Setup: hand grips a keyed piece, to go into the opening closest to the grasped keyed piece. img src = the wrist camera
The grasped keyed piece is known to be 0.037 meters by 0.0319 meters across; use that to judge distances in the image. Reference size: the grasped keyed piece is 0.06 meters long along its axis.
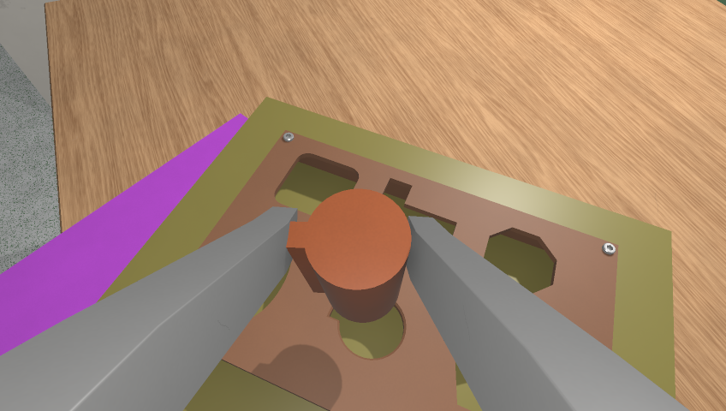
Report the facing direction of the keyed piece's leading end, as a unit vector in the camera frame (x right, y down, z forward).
[0.03, 0.42, 0.91]
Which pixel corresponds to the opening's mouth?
(371, 324)
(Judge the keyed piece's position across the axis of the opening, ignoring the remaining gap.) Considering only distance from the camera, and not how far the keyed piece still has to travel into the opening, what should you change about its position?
Move it closer to the camera
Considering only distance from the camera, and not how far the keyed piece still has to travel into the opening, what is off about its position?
It is too far from the camera
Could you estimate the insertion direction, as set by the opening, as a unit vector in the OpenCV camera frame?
[-0.04, 0.56, 0.83]
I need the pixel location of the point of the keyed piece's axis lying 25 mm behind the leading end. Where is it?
(361, 268)
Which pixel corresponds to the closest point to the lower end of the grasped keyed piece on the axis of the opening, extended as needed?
(376, 298)
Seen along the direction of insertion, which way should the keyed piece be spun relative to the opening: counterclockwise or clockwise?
It should be spun clockwise.
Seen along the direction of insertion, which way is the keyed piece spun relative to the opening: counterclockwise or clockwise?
It's spun counterclockwise.
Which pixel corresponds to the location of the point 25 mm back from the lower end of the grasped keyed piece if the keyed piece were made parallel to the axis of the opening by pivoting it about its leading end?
(365, 258)
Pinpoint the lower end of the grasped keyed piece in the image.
(362, 284)
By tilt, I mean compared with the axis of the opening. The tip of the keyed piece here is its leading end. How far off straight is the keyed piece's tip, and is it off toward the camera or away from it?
10°, away from the camera
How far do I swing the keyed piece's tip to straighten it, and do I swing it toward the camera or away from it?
10°, toward the camera
